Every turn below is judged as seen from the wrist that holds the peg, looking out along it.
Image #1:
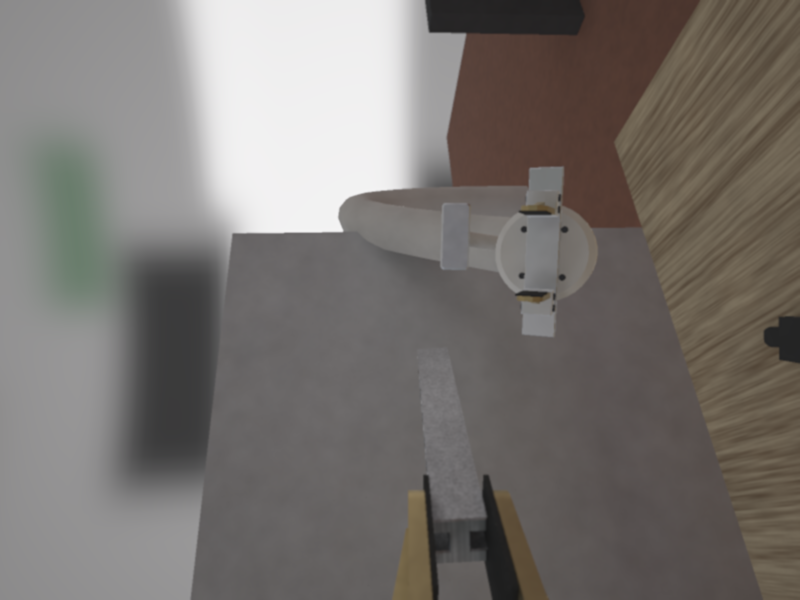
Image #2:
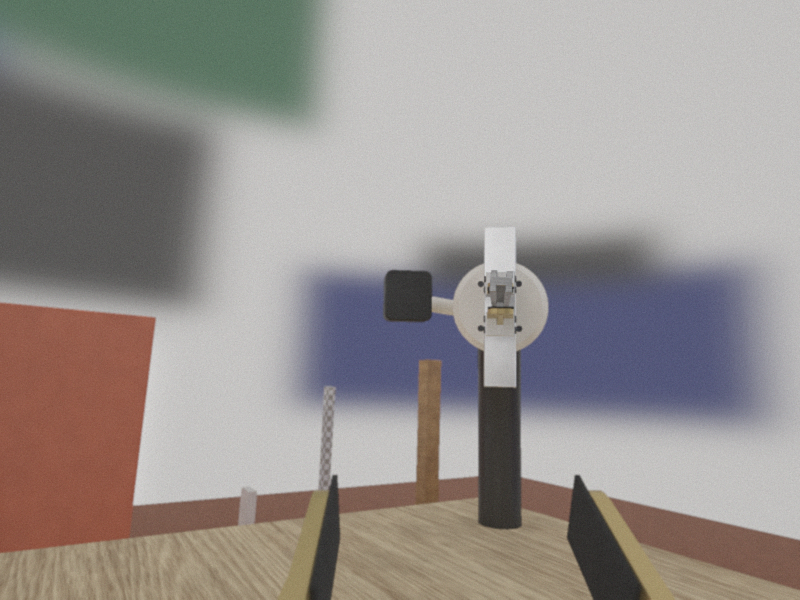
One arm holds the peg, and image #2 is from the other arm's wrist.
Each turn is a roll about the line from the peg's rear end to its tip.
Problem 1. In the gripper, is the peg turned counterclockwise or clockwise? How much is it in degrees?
3.9° counterclockwise
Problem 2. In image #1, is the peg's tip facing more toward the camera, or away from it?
away
